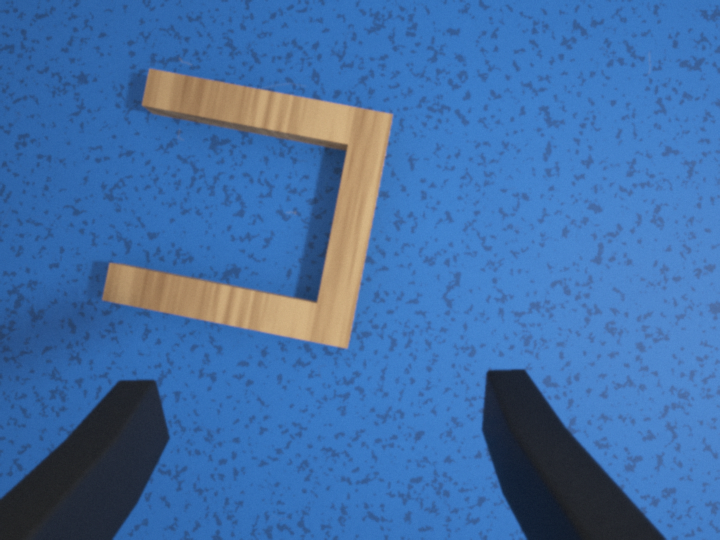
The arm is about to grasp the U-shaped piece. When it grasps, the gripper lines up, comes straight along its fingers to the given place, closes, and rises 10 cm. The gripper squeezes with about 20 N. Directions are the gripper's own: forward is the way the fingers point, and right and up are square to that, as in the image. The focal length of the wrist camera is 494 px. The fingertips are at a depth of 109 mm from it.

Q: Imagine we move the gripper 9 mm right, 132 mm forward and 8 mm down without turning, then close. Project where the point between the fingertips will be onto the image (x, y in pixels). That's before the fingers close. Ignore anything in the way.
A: [362, 236]

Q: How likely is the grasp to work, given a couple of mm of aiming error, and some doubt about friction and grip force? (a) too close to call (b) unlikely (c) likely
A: a
